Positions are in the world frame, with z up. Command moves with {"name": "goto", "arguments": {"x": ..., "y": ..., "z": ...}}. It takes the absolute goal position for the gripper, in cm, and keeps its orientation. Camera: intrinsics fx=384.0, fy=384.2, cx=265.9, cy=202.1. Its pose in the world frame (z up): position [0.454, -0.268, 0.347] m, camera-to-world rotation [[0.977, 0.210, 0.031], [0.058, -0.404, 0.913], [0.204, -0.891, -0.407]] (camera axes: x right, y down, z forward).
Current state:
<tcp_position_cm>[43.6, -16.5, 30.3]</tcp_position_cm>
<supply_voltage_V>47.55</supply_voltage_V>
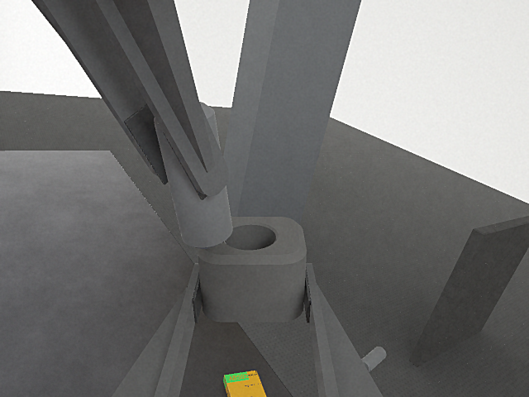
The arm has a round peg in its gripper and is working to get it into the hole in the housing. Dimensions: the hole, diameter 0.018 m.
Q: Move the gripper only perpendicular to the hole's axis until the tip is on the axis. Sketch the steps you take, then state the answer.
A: Now at [43.6, -16.5, 30.3]
Move by [1.2, 1.0, 0.3]
x: 43.6 + 1.2 = 44.8
y: -16.5 + 1.0 = -15.5
z: 30.3 + 0.3 = 30.6
Answer: {"name": "goto", "arguments": {"x": 44.8, "y": -15.5, "z": 30.6}}
